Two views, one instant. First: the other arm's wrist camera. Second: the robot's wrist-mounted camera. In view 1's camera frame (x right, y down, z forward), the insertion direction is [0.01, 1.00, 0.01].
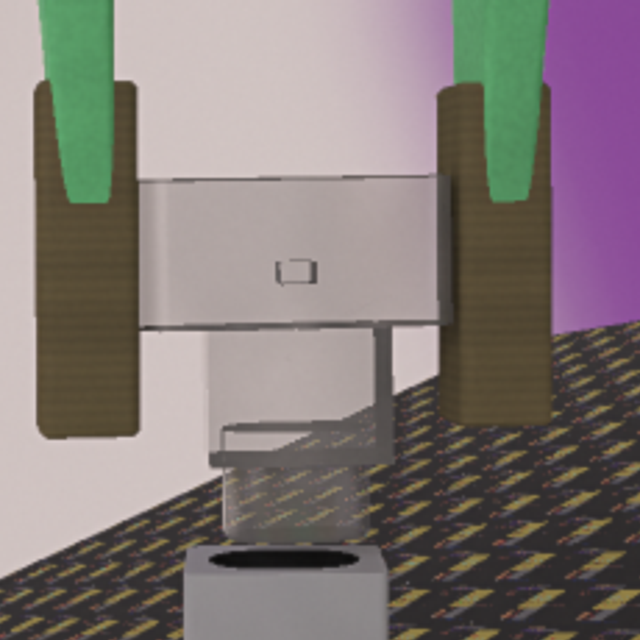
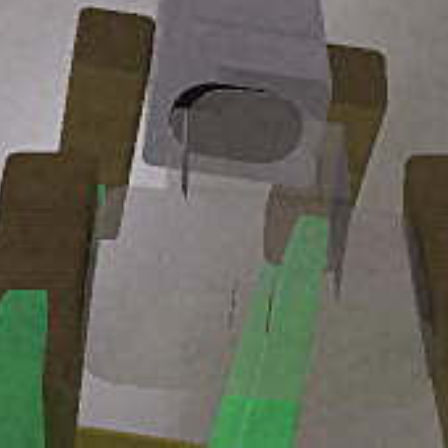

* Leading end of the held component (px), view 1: [297, 535]
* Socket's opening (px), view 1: [284, 559]
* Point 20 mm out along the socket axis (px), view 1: [281, 349]
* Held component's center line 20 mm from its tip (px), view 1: [293, 327]
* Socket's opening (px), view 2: [236, 123]
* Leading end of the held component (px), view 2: [250, 126]
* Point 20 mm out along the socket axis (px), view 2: [239, 239]
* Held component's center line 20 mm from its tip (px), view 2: [253, 243]
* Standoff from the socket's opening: 2.1 mm
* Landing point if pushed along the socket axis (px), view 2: [250, 115]
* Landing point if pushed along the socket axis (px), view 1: [297, 556]
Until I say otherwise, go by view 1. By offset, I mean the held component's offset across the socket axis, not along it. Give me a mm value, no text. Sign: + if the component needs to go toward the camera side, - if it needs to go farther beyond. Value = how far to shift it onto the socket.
1.3
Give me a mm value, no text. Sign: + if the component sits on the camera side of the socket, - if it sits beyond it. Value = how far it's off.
-1.3
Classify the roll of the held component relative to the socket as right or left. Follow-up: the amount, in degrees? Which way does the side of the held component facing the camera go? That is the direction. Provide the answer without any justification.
Right, 4°
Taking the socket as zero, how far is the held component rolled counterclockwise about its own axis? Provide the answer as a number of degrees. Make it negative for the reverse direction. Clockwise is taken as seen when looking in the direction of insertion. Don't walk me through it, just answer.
4
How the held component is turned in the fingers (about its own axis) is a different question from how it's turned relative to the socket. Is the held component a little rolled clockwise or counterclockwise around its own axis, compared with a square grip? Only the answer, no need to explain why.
Clockwise
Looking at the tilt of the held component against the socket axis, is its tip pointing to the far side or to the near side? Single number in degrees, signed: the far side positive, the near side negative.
0
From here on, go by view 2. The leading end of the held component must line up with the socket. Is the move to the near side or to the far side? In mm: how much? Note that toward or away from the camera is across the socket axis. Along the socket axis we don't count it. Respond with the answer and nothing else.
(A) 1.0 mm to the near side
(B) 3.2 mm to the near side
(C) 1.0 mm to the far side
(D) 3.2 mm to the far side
C
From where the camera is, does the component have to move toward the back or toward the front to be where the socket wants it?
back
